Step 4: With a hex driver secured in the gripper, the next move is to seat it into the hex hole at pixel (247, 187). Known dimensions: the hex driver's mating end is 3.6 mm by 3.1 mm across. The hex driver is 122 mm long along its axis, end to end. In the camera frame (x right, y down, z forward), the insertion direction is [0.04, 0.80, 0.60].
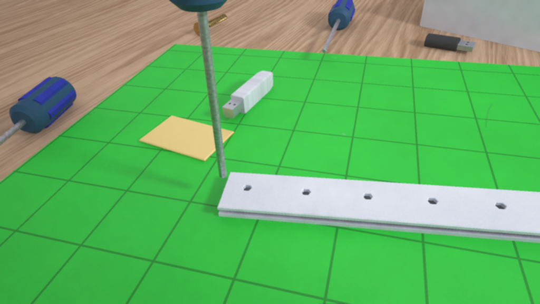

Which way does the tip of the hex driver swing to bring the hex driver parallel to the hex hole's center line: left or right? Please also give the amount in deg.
Right, 1°
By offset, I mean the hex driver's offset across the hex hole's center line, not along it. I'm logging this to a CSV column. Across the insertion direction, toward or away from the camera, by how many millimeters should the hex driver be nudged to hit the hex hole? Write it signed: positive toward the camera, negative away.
2.2
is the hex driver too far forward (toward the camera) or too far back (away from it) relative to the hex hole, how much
too far back, 2.2 mm
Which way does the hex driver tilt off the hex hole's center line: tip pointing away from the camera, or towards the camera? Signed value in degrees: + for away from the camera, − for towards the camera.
1
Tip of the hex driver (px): (223, 175)
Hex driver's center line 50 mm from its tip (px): (210, 78)
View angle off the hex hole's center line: 48°
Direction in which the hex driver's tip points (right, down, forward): [0.02, 0.80, 0.60]
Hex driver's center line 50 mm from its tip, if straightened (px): (207, 78)
